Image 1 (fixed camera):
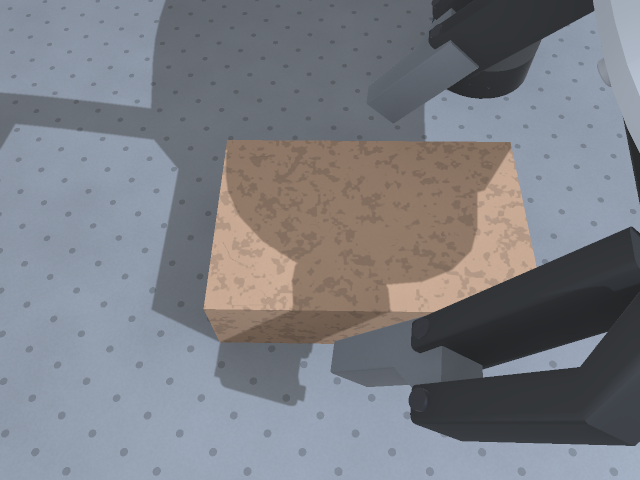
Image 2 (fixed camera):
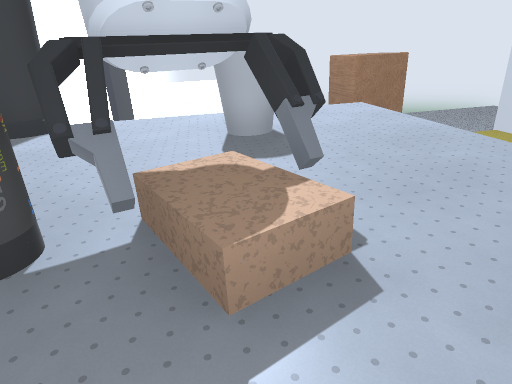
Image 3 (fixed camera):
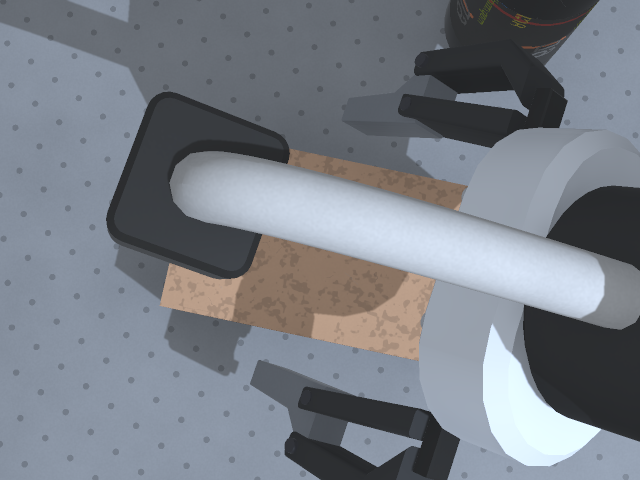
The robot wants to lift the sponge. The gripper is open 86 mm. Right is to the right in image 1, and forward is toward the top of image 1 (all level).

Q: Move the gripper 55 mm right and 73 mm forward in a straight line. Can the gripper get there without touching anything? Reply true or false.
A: false
